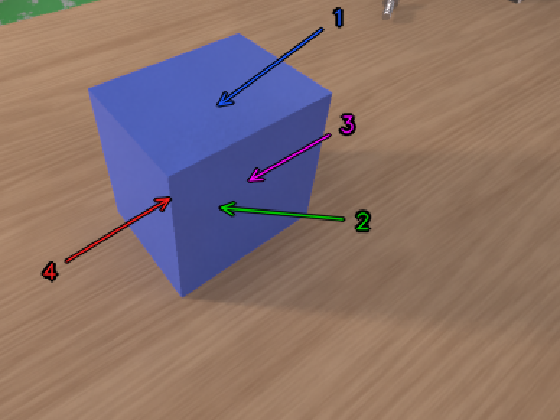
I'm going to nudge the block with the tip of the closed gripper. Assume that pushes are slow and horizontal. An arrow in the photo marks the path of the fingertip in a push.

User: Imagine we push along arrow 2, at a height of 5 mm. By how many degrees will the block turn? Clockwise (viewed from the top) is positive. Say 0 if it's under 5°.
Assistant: -9
